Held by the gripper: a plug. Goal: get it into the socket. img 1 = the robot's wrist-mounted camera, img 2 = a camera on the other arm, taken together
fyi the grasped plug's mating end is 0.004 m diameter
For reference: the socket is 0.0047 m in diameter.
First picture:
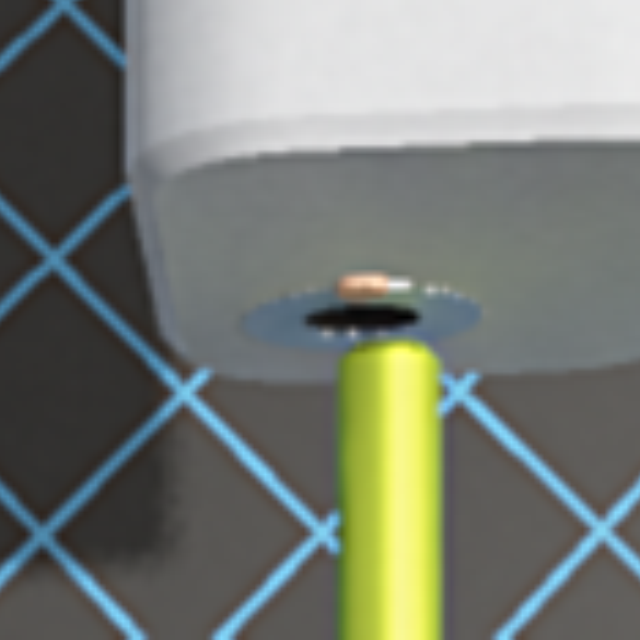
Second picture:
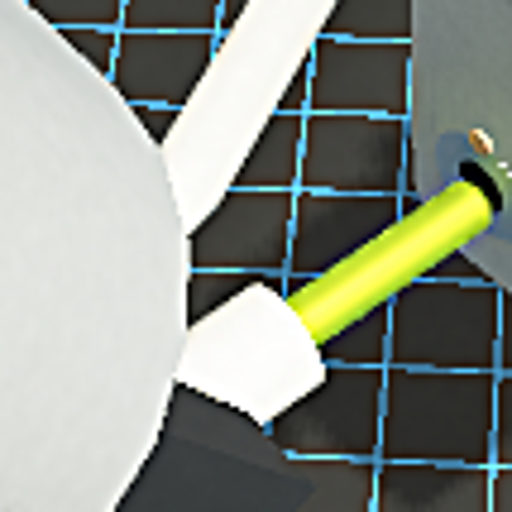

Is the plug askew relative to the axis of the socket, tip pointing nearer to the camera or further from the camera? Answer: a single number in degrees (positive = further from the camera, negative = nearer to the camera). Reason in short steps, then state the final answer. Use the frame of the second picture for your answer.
If it were straight, the plug would be seen about 63° from end-on
It's seen about 66° from end-on
Its tail end leans 66 - 63 = 3° further from the camera, so its tip points nearer to the camera
Answer: -3
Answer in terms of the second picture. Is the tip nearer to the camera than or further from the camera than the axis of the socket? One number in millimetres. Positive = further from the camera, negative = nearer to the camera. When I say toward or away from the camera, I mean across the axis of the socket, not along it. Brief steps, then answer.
The second picture: tip at (478, 200), socket at (481, 186)
The first picture: tip at (388, 346), socket at (362, 318)
Let g be the gap along the axis, d the offset away from the second picture's camera, and s the offset downward in the second picture
s ≈ 0.7 mm
In the second picture it looks 0.8 mm out along the axis: 0.89 g + 0.45 d = 0.8
In the first picture it looks 1.0 mm across the axis (right is positive): -0.5 d + 0.87 s = 1.0
Solving: g = 1.3 mm, d = -0.8 mm
Answer: -0.8
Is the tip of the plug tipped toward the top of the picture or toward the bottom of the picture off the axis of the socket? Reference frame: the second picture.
Down
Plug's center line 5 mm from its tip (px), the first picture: (388, 477)
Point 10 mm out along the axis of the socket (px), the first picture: (372, 580)
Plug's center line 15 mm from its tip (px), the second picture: (318, 311)
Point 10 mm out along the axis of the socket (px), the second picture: (380, 260)
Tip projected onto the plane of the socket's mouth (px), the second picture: (490, 191)
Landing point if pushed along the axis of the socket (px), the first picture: (387, 315)
